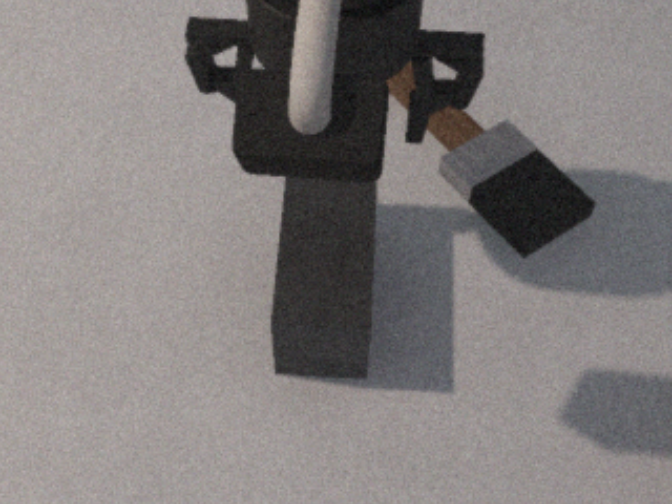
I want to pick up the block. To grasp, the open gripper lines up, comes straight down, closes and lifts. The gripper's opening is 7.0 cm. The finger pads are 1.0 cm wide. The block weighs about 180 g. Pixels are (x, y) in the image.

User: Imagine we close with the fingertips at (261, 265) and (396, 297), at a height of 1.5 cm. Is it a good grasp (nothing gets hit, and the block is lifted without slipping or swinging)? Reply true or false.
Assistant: true
